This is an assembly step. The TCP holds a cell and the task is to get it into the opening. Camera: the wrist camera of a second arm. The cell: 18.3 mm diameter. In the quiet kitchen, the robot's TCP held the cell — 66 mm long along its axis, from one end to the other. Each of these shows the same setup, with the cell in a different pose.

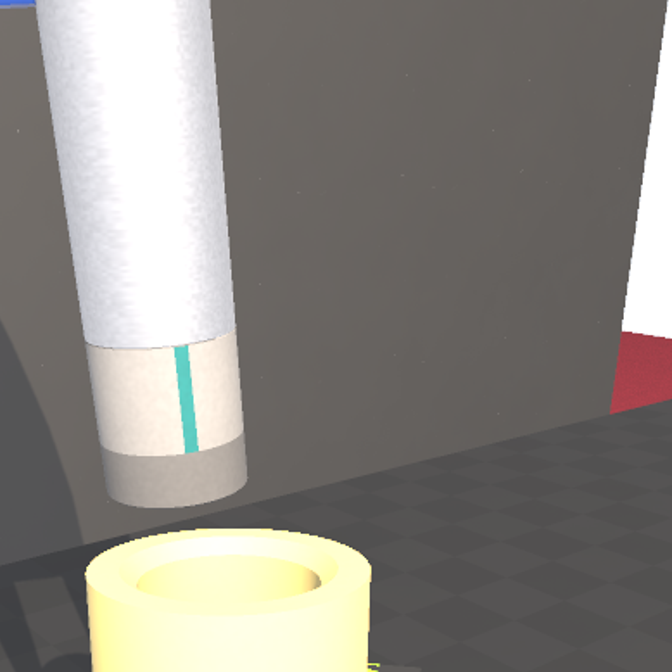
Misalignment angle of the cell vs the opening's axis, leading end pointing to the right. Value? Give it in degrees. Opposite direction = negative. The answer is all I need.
4.1
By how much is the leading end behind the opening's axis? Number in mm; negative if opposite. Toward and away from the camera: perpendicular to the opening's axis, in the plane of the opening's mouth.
31.3
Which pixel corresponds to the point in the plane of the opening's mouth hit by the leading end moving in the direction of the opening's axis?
[178, 494]

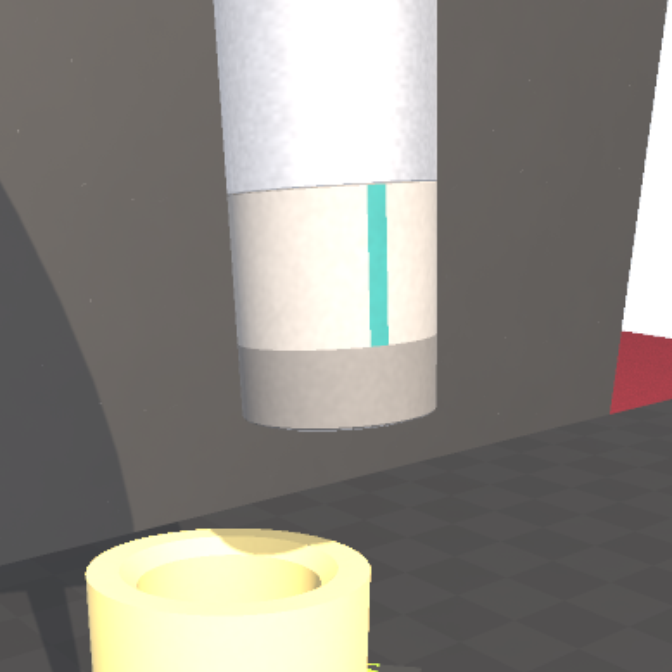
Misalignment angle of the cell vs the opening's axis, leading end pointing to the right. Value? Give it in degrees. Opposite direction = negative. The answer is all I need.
3.3
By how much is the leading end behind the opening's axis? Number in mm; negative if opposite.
-1.7
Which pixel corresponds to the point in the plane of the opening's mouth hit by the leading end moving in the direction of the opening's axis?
[335, 571]

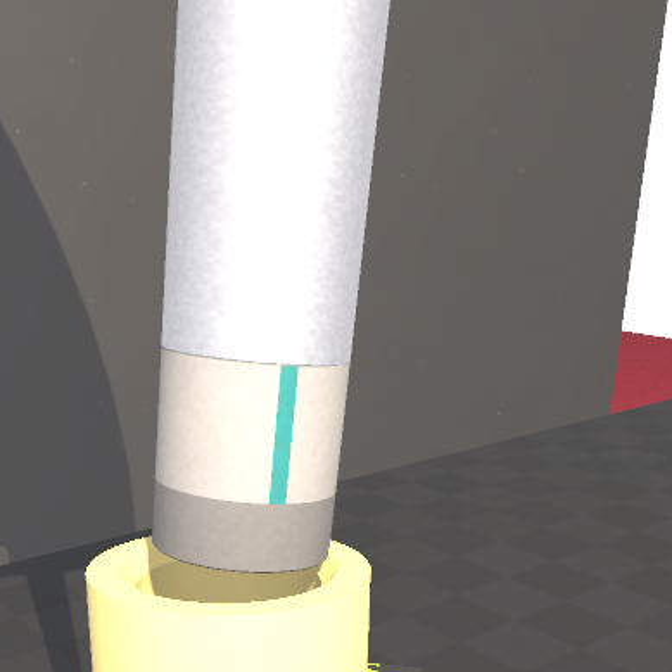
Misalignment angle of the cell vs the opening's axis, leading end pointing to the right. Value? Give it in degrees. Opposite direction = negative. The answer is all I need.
-5.1
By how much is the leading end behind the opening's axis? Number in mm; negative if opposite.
1.7
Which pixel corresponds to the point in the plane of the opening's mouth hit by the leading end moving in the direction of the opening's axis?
[240, 561]

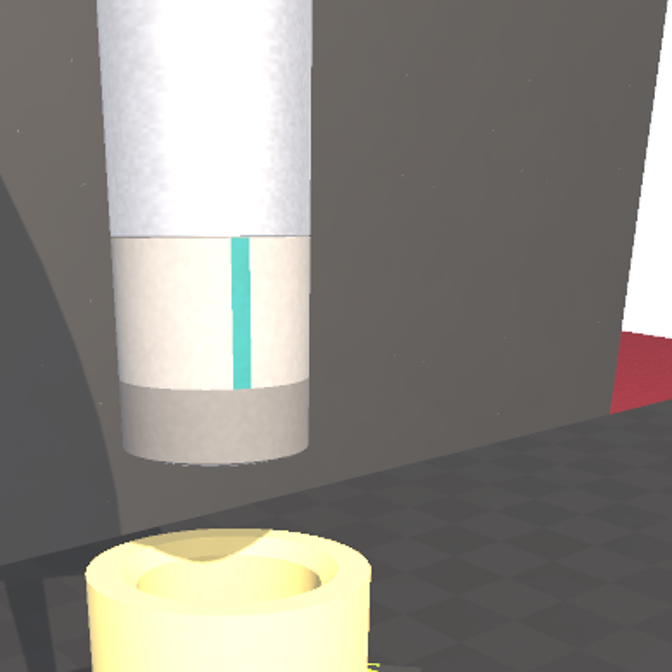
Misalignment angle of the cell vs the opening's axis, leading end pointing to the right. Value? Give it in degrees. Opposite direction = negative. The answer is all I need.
0.2
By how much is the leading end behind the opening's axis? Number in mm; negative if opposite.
1.5
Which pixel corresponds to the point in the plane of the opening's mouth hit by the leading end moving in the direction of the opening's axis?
[218, 562]

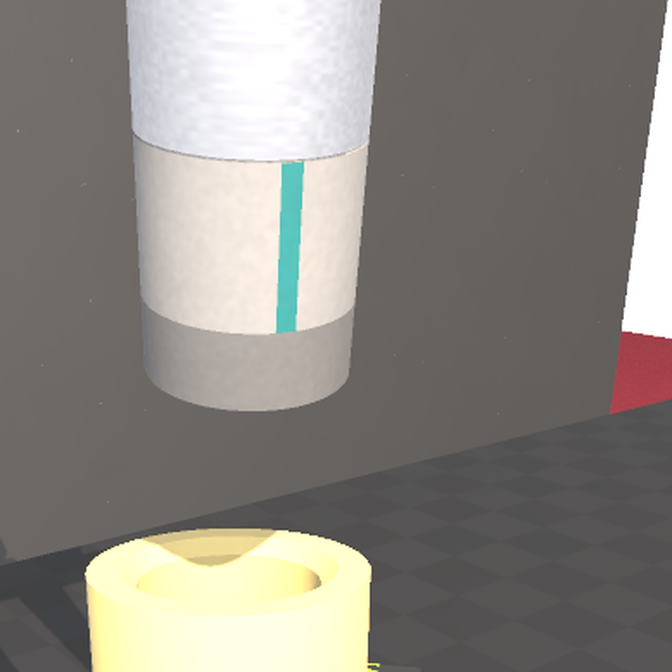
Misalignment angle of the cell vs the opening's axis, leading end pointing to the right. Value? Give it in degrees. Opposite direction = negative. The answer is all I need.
-1.3
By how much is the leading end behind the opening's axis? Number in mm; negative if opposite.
-5.7
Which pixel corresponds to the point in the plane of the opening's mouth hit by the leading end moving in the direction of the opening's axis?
[249, 584]

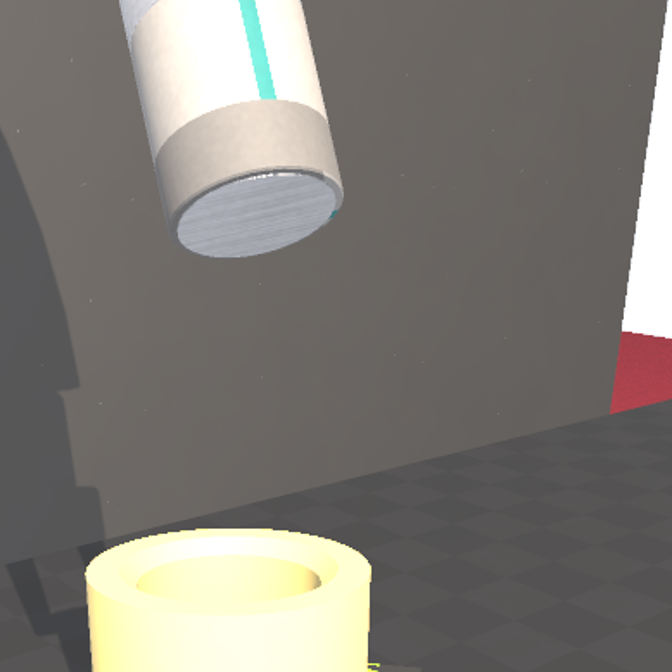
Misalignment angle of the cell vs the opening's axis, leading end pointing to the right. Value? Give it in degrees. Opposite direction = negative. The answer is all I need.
11.2
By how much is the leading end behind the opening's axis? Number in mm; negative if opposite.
12.3
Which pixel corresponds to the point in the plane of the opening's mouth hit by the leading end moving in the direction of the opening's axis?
[258, 533]

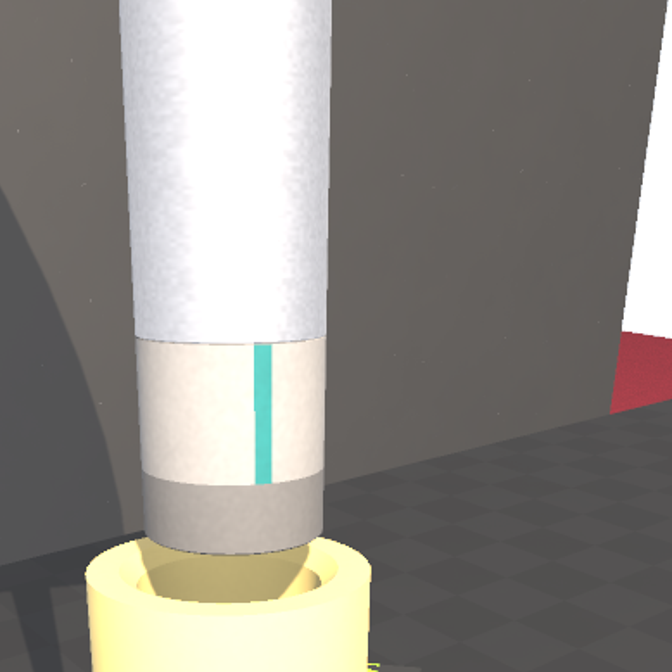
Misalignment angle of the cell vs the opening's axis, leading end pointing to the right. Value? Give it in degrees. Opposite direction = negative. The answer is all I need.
0.0
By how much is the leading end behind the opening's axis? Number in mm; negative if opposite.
2.2
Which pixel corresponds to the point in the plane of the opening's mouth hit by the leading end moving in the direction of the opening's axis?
[234, 559]

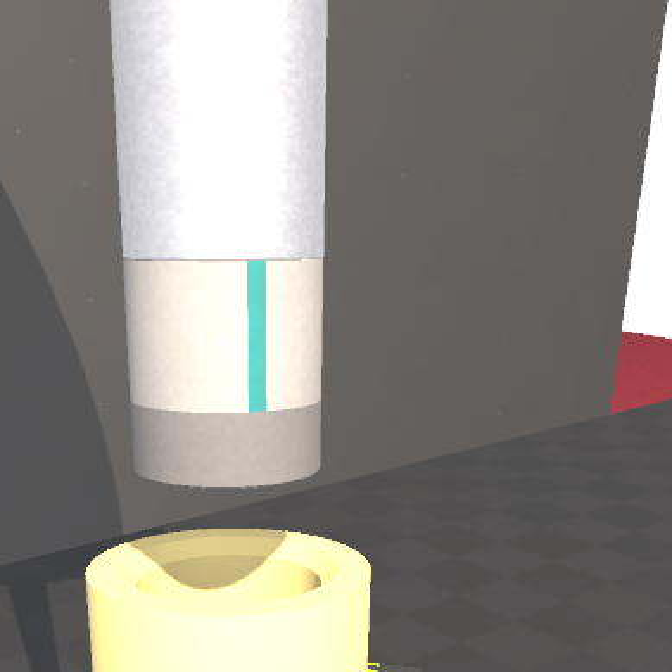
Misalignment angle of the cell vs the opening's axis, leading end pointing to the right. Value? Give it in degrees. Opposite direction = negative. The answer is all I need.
0.0
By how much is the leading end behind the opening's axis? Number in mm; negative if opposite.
0.0
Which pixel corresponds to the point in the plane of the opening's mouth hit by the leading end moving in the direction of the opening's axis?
[229, 566]
